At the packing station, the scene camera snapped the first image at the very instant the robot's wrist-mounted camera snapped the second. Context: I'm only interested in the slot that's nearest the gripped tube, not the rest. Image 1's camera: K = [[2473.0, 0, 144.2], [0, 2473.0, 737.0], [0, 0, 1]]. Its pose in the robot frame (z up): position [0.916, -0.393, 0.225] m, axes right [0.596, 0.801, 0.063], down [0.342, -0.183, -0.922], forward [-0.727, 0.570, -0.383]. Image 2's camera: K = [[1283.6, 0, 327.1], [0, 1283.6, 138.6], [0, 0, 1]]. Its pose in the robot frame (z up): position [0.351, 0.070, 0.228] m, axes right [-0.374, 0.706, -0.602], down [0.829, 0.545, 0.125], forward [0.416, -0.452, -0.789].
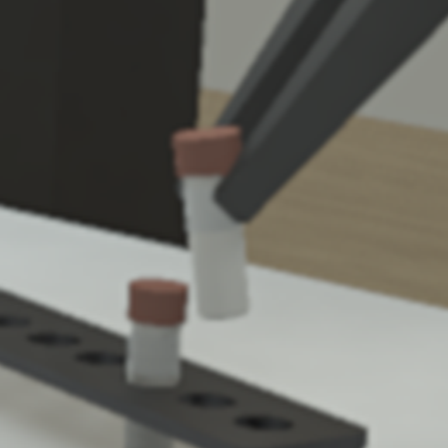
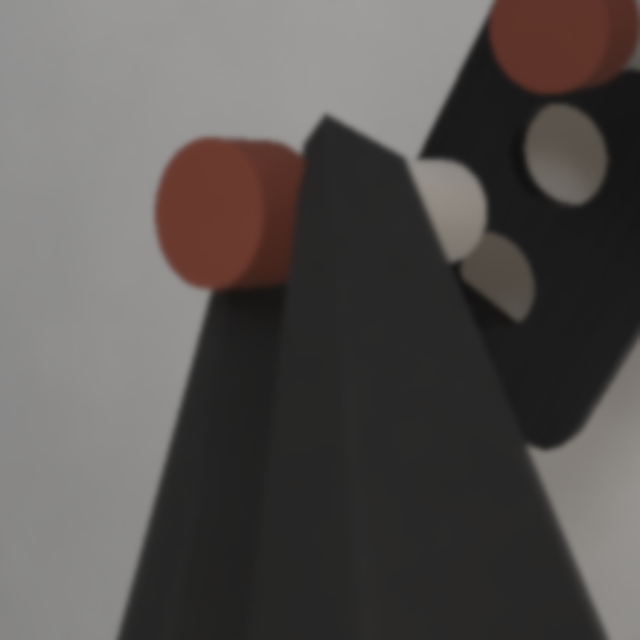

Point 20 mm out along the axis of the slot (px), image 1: (212,325)
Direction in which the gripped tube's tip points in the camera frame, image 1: [0.11, 0.93, 0.36]
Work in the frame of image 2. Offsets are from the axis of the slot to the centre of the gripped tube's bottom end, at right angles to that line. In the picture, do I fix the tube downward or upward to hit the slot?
Fix it upward in the picture.
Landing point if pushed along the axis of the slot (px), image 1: (216,406)
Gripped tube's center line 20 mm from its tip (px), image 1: (216,237)
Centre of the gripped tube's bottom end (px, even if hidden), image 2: (447,211)
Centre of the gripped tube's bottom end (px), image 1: (223,314)
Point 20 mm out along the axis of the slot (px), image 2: (489,176)
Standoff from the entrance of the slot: 24.4 mm
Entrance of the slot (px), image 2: (557,156)
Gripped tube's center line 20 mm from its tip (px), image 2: (356,212)
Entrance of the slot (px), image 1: (206,400)
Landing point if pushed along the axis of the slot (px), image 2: (532,184)
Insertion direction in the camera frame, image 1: [-0.06, 0.92, 0.38]
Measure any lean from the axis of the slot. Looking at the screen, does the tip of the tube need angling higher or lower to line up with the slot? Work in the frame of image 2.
Higher
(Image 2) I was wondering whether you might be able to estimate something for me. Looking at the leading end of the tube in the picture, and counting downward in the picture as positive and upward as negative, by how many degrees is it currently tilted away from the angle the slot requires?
+9.7°
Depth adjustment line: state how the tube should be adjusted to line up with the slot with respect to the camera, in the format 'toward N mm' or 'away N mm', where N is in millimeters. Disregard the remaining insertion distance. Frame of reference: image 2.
toward 5.5 mm
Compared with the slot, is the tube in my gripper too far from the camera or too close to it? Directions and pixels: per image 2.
It's too far from the camera.
